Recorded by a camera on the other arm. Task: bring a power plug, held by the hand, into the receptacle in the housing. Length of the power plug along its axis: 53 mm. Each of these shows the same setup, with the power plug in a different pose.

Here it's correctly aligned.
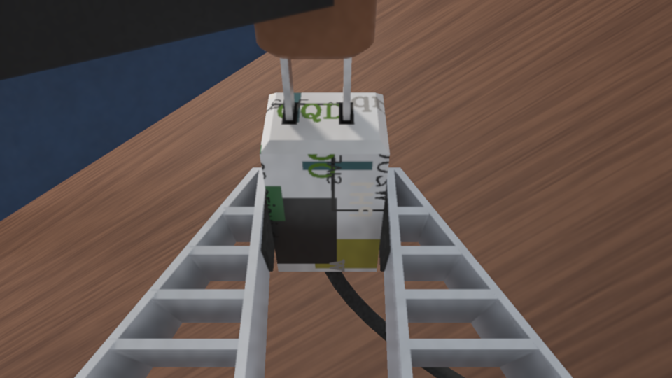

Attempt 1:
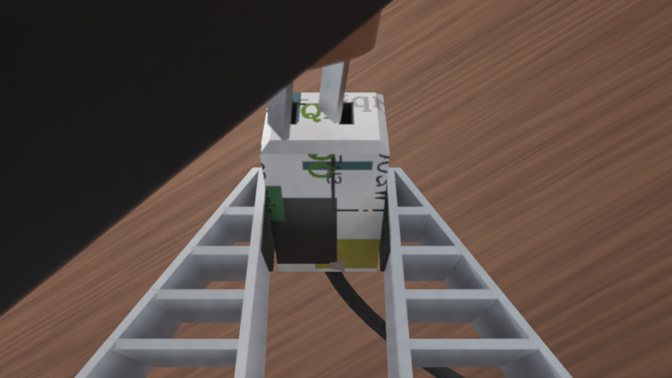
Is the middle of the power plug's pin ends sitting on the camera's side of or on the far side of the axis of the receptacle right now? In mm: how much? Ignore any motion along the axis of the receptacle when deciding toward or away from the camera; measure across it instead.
8 mm to the camera's side
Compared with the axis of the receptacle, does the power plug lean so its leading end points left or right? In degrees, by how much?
7° left
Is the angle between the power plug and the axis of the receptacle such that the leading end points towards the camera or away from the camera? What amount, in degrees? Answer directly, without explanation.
2° towards
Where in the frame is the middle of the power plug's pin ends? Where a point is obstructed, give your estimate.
(304, 124)
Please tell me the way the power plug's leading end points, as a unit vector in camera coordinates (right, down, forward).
[-0.13, 0.71, 0.69]
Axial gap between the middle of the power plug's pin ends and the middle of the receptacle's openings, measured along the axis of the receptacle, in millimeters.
3 mm

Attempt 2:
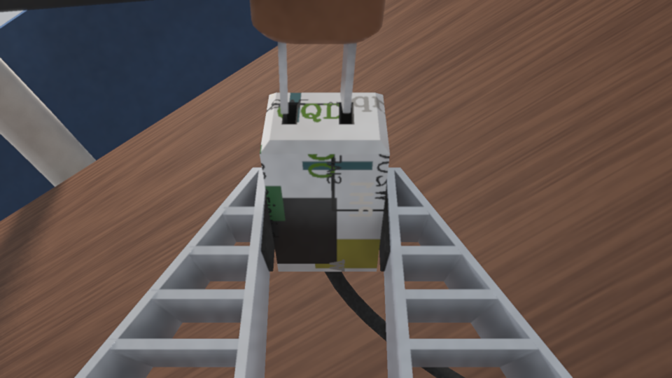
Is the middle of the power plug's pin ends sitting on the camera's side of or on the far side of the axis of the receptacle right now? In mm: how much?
6 mm to the camera's side
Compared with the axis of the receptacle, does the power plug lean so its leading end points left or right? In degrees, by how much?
3° left
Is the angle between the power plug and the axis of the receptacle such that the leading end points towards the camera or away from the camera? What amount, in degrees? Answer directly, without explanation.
0°
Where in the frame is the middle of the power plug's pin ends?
(314, 105)
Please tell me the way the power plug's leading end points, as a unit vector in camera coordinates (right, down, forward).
[-0.05, 0.69, 0.72]
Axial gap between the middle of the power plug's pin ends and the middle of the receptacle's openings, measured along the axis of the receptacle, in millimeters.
7 mm

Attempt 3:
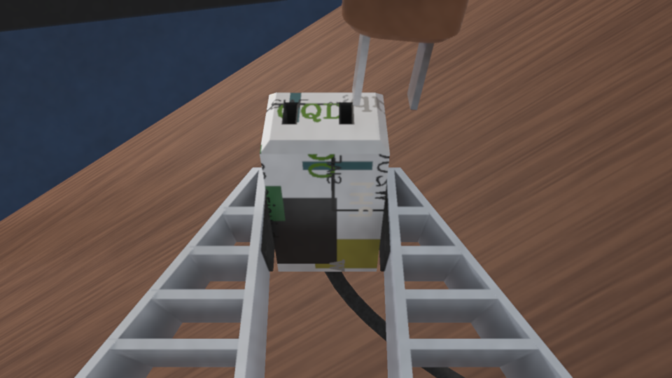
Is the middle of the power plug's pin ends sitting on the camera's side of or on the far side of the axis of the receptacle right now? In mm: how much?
1 mm to the far side
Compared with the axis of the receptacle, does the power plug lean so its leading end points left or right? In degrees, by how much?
5° left
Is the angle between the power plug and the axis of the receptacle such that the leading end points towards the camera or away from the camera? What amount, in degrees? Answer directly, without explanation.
3° towards
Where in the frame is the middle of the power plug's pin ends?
(383, 100)
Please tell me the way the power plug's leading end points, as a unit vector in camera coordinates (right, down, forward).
[-0.10, 0.72, 0.69]
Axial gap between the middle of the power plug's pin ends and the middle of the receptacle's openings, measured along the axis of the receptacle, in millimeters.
3 mm

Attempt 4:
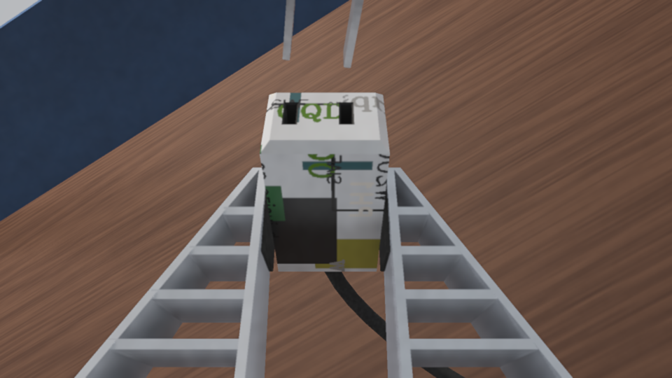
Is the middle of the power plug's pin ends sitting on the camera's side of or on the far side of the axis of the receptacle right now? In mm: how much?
3 mm to the far side
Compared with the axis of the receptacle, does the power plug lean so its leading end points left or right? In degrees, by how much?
8° left
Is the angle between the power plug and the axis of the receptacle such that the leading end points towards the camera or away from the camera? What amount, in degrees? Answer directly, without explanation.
1° away
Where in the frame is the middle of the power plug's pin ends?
(317, 56)
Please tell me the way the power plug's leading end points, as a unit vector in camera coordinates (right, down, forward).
[-0.14, 0.67, 0.73]
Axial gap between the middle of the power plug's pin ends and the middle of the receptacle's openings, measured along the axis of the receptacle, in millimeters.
13 mm

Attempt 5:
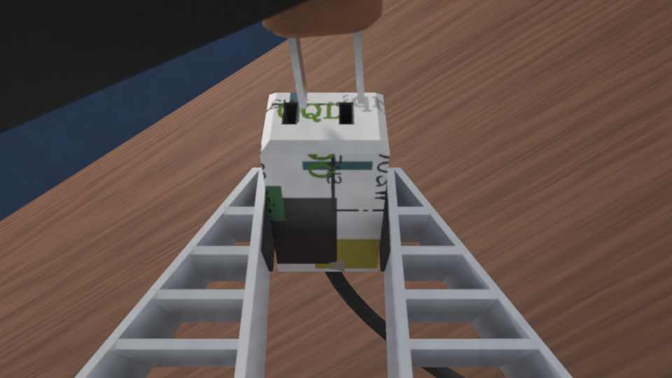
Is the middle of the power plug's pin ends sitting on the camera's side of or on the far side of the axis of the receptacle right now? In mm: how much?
0 mm
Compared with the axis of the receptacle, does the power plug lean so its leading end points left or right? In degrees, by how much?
5° right
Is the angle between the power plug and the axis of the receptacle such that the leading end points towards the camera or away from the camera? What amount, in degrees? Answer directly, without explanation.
4° towards
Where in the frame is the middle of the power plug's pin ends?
(332, 99)
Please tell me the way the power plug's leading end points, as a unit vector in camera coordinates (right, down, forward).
[0.09, 0.74, 0.67]
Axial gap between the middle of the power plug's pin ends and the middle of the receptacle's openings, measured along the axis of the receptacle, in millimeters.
4 mm

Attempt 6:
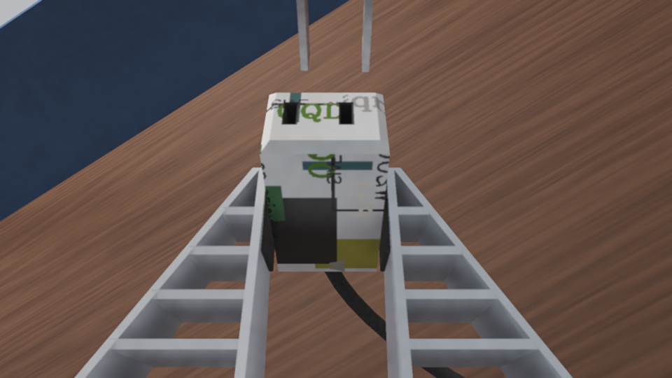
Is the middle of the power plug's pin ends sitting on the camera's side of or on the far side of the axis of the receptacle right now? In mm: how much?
2 mm to the far side
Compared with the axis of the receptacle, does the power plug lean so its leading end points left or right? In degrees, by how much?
0°
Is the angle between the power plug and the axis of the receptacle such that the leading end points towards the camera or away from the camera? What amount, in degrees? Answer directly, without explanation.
0°
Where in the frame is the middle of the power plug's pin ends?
(335, 64)
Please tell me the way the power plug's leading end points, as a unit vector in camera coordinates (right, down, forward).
[0.00, 0.69, 0.73]
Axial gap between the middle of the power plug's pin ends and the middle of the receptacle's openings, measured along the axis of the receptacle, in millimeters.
11 mm

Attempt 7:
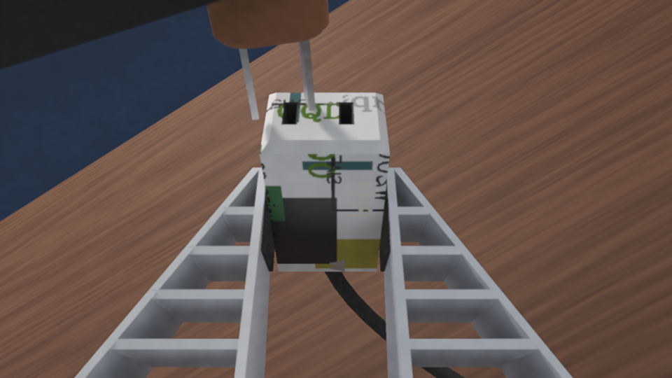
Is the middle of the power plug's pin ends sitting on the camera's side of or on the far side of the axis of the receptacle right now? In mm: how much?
1 mm to the far side
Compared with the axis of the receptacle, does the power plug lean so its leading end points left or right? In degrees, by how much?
2° right
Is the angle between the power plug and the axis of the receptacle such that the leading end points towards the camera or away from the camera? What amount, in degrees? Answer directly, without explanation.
7° towards
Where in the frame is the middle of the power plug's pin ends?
(282, 109)
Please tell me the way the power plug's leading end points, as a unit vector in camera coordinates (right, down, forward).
[0.05, 0.77, 0.64]
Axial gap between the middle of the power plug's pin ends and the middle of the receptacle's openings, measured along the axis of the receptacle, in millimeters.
1 mm
